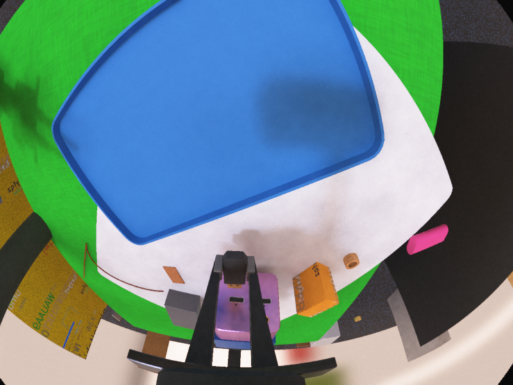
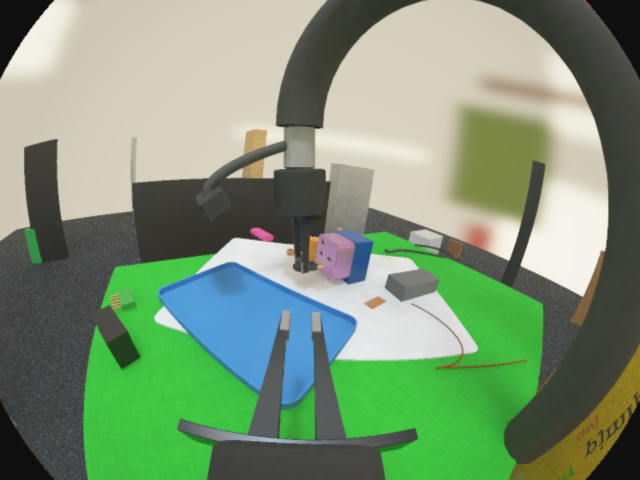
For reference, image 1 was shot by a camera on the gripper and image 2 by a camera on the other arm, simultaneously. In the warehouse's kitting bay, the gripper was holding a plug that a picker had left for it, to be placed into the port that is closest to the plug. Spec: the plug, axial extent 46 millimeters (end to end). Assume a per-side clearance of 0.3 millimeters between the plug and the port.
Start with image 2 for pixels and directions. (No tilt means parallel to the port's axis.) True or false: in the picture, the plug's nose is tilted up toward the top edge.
False
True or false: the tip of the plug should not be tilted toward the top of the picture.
False
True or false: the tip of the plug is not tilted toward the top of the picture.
True
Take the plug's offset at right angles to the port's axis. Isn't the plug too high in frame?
No
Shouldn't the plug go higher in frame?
Yes
